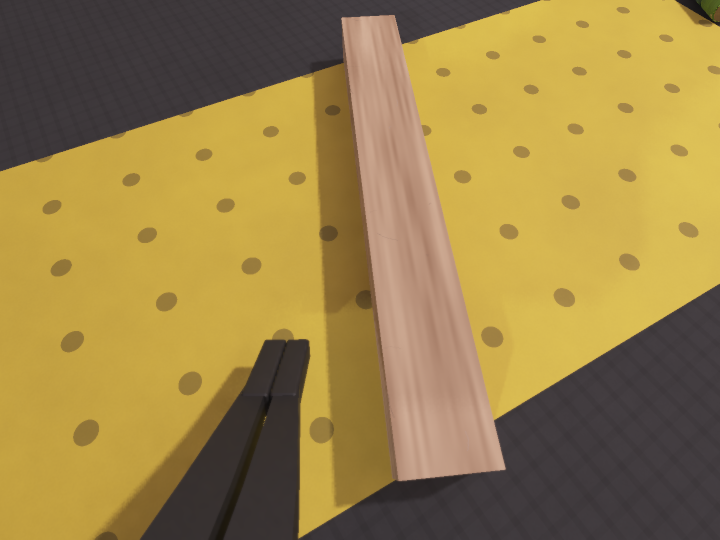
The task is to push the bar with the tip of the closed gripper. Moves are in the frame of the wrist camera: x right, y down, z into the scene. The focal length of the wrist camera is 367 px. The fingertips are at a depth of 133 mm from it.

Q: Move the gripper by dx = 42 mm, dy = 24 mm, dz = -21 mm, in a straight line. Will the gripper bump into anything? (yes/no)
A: yes
